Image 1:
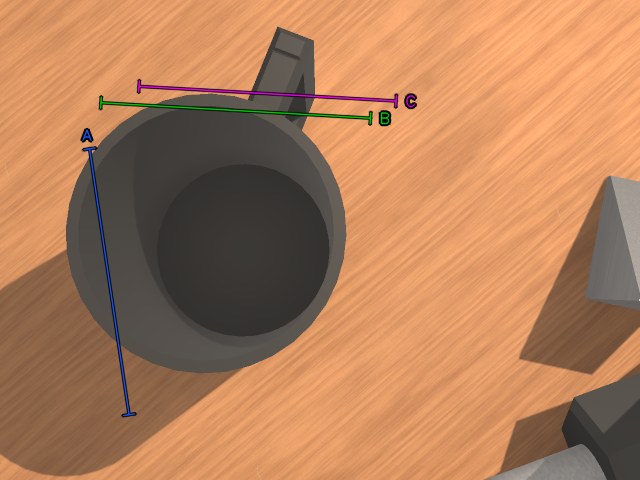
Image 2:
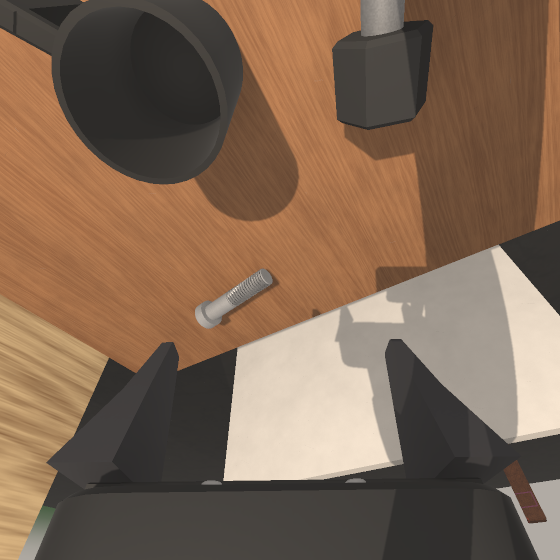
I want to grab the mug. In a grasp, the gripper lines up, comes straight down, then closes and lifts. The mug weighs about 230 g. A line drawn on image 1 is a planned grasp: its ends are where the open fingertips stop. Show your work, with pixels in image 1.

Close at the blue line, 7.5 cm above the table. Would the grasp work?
Open fingertips: (89, 148) and (129, 414)
Way in: clear.
The fingers overlap it by 2.2 cm from their tips.
They meet a corner or a slope.
That's too steep for friction to hold.
Answer: No.
